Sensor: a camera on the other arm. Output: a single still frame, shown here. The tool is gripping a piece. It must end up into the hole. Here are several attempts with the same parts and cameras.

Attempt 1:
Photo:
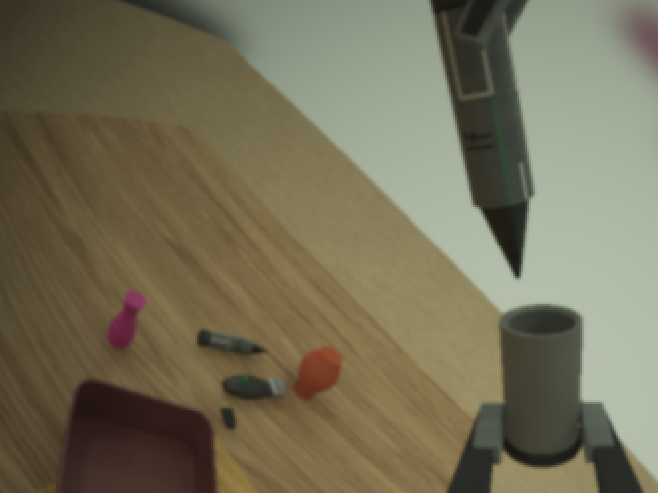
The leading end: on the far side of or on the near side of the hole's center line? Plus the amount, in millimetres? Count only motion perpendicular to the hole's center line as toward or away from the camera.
far side, 9.0 mm
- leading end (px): (517, 277)
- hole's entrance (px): (541, 319)
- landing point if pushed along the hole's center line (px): (518, 308)

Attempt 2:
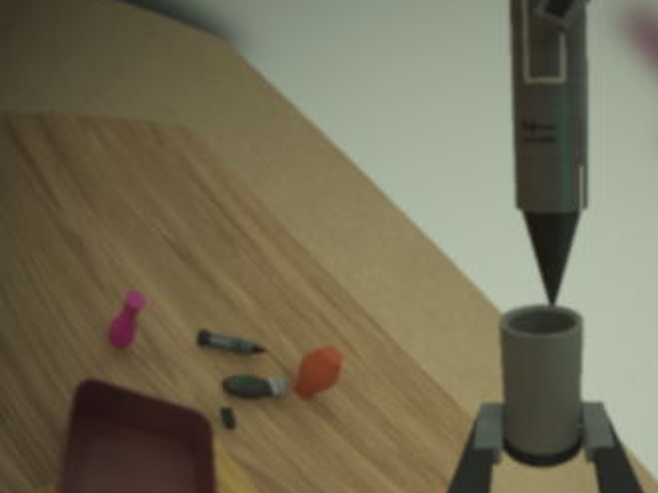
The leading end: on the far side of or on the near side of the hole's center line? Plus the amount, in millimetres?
near side, 12.6 mm
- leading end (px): (552, 304)
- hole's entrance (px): (541, 319)
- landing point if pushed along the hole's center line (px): (552, 338)

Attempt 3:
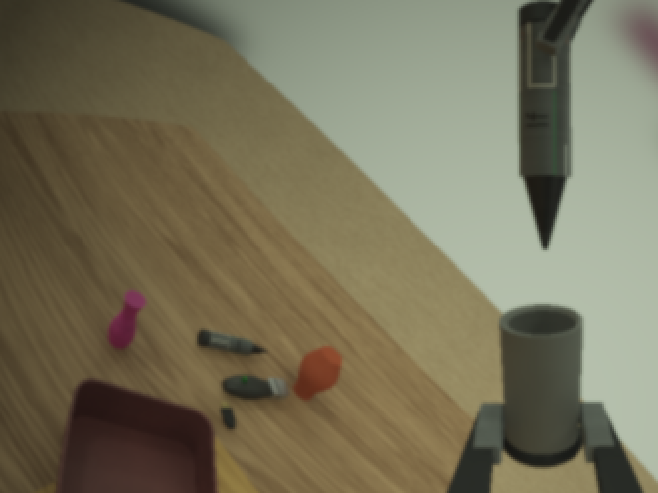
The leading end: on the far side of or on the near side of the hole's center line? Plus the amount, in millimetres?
far side, 30.0 mm
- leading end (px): (544, 250)
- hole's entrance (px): (541, 319)
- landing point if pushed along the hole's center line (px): (545, 285)

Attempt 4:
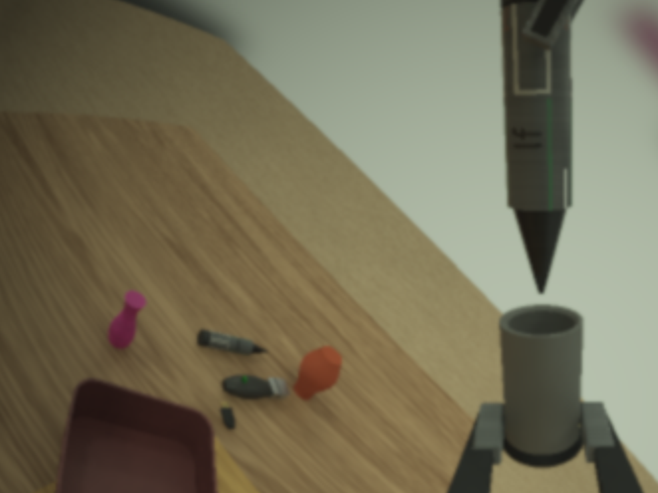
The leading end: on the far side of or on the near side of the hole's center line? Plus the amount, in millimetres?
0.0 mm
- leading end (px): (541, 293)
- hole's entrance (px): (541, 319)
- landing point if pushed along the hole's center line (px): (541, 319)

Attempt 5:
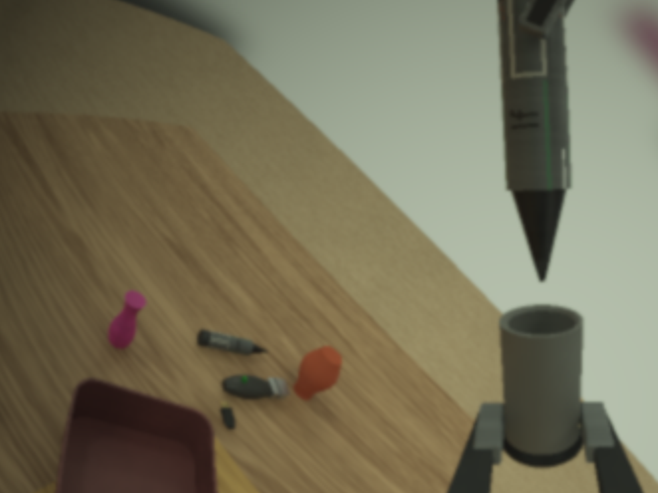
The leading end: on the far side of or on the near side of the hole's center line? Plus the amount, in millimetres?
near side, 2.4 mm
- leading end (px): (542, 281)
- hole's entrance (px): (541, 319)
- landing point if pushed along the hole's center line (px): (542, 322)

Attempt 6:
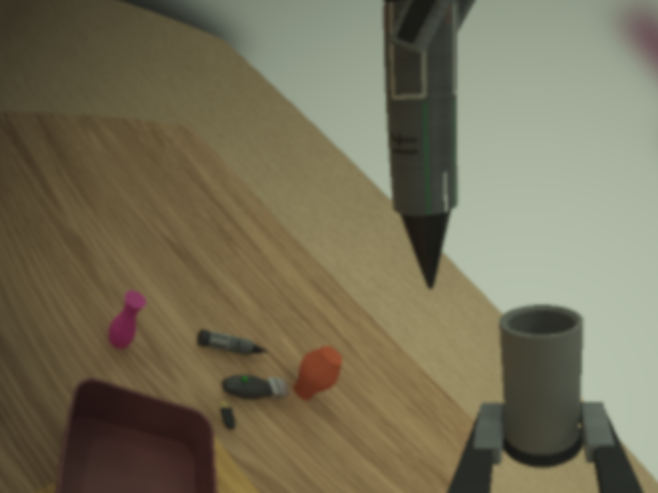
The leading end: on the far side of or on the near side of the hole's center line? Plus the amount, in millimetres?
far side, 4.2 mm
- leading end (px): (430, 288)
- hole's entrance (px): (541, 319)
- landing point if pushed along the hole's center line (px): (434, 321)

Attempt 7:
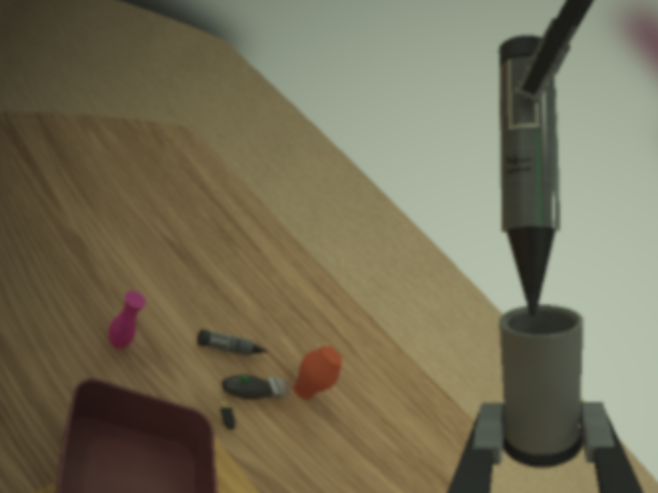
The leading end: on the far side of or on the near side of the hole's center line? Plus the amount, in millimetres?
far side, 1.8 mm
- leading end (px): (532, 315)
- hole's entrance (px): (541, 319)
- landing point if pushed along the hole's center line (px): (532, 317)

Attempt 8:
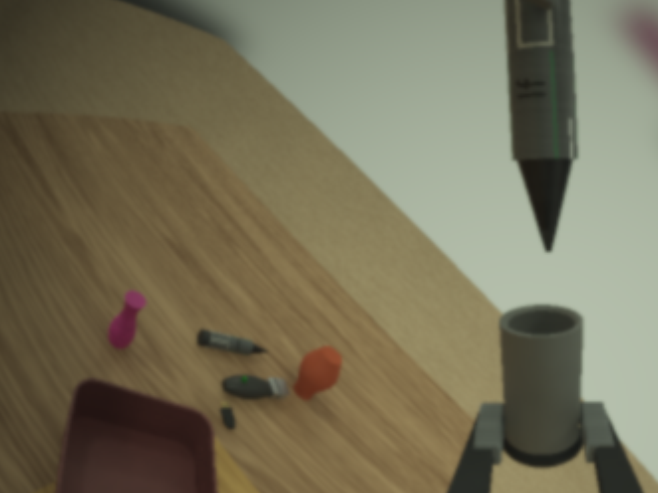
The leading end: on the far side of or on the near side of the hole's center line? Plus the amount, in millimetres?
near side, 1.2 mm
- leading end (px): (548, 252)
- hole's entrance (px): (541, 319)
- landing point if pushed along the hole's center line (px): (548, 321)
